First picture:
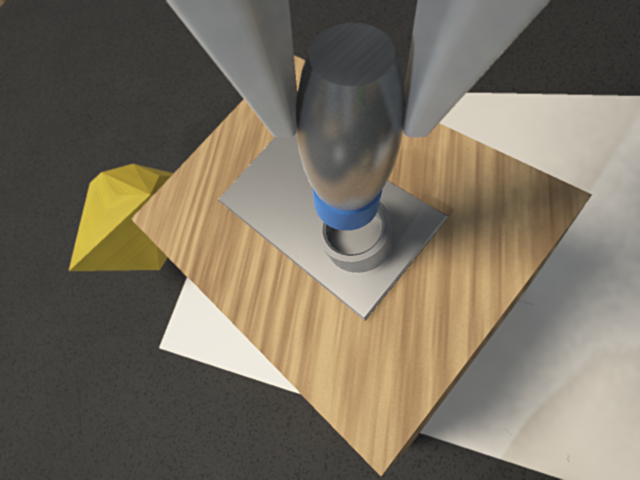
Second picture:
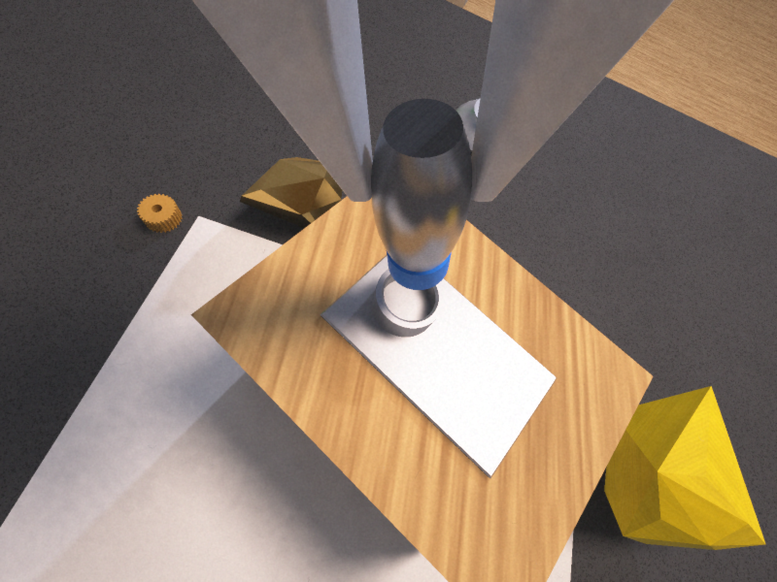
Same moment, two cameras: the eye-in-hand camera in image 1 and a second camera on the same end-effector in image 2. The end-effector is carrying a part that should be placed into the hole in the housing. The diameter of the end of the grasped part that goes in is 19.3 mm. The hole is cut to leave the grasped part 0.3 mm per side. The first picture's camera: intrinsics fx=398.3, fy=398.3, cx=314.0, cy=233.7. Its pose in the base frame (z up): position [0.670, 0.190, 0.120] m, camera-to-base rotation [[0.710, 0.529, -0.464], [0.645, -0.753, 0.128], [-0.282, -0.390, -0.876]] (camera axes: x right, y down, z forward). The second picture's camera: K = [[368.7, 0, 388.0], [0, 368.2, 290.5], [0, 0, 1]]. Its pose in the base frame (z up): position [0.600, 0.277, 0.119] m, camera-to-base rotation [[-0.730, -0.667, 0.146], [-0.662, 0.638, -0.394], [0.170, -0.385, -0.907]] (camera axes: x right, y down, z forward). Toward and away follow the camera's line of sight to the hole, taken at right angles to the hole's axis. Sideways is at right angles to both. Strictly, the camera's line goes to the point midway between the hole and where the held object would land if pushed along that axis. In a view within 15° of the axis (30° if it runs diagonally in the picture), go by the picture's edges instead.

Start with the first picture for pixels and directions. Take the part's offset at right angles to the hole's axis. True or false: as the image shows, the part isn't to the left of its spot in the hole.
True
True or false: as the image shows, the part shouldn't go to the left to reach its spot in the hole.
False
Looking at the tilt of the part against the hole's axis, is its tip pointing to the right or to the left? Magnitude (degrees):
left, 12°
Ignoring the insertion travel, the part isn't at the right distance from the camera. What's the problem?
It's too close to the camera.
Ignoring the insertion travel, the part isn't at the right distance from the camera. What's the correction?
Move it farther from the camera.
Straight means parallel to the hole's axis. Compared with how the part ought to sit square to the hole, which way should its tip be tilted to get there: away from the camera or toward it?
Toward it
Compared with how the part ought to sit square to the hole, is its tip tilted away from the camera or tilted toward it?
Away from the camera
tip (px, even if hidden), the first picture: (346,202)
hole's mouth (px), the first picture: (352,226)
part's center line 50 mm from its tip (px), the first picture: (350,74)
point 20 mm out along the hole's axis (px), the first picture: (339,199)
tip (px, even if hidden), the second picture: (418,264)
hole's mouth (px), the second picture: (410,294)
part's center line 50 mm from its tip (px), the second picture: (422,146)
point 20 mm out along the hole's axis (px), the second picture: (424,271)
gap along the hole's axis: 21 mm
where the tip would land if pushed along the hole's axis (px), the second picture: (404,289)
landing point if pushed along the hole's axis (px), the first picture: (359,230)
